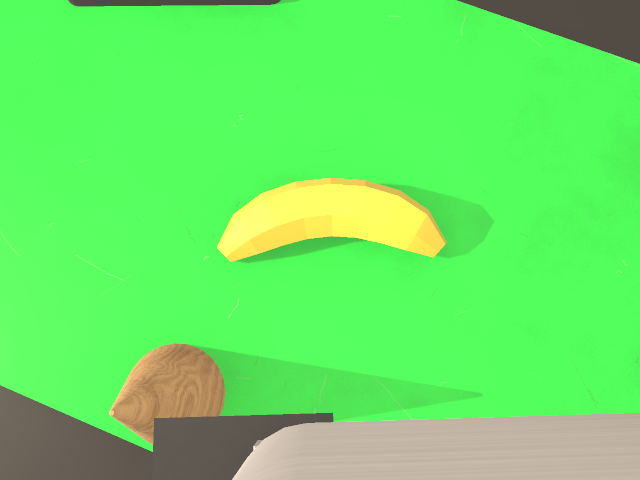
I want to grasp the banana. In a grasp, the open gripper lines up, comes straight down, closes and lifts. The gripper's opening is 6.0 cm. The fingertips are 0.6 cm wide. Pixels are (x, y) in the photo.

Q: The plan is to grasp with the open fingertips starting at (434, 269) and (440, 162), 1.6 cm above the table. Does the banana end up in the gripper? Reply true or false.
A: false
